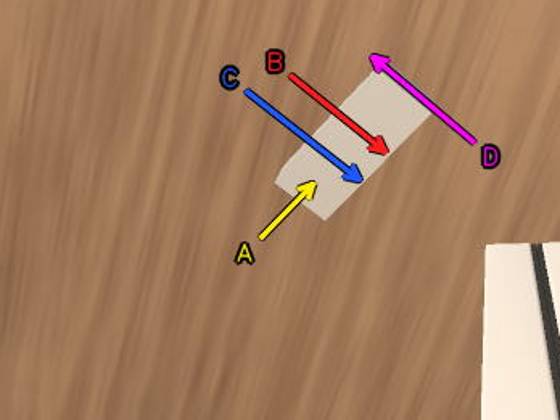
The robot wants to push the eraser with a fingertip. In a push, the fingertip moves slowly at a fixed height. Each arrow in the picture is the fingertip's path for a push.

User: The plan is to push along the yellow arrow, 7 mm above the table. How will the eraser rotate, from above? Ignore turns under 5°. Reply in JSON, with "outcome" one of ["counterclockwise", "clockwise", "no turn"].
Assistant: {"outcome": "no turn"}
